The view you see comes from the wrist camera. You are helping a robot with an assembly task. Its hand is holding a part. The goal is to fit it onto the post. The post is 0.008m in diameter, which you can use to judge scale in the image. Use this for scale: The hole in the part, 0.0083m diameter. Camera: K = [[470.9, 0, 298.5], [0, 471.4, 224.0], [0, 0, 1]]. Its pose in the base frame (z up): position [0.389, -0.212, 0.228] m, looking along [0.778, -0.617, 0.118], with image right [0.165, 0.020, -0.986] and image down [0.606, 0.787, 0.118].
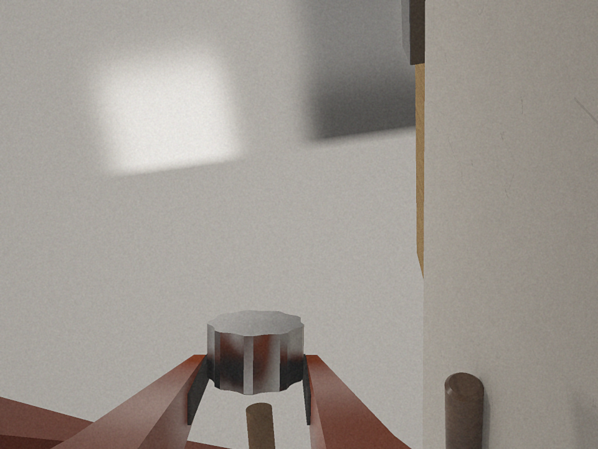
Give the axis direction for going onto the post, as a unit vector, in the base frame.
[0.67, 0.74, 0.05]

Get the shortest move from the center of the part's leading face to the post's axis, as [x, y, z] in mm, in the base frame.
[3.6, -3.3, 1.1]

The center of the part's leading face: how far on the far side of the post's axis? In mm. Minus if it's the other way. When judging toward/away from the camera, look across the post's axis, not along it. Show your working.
Leading end at (255,375), post at (258,408)
Gap along the axis ≈ 12.3 mm
Pushed straight on, it lands at (259,416)
Its miss has a component of 7.6 px nearer to the camera
Scale that way ≈ 1.52 px/mm
Offset = 7.6 / 1.52 = 5.0 mm
=> -5.0

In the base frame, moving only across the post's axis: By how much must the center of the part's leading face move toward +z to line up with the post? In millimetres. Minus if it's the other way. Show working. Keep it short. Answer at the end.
Move to the right ≈ 0.1 mm, along [0.20, -0.12, -0.97]
Move further from the camera ≈ 5.0 mm, along [0.71, -0.66, 0.23]
z: 0.1 × -0.97 + 5.0 × 0.23 = 1.1 mm
=> 1.1

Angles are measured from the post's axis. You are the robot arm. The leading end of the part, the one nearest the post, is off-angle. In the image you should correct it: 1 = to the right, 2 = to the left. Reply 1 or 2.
1

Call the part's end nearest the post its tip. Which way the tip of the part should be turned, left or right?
It should be turned to the right.
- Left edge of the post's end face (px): (245,410)
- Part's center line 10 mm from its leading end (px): (256,341)
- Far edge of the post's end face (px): (258,402)
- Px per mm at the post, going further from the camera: 1.5
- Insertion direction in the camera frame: [0.08, 0.99, 0.07]
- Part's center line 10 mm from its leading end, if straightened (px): (253,341)
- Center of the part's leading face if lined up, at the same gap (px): (255,369)
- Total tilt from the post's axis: 5°
